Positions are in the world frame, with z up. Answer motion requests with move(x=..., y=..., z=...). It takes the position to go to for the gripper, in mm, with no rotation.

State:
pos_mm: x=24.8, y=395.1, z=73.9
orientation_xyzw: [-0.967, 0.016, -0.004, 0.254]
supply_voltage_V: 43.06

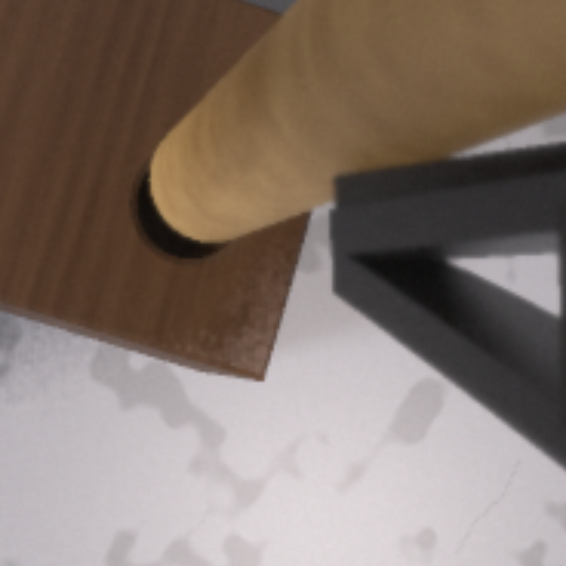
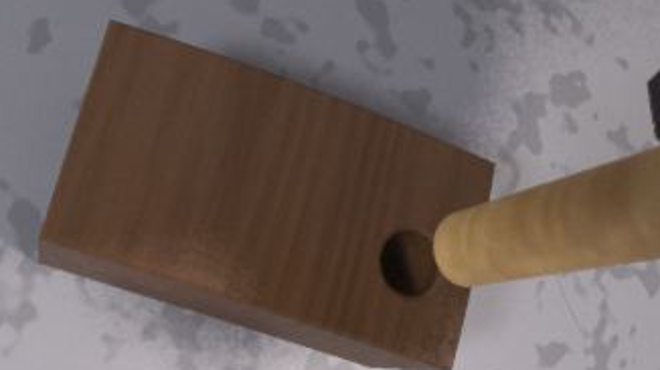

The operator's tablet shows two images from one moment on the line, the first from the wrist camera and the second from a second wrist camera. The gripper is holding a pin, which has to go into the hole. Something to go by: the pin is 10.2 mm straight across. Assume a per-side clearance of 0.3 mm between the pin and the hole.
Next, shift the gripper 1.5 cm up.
move(x=24.8, y=395.1, z=88.9)
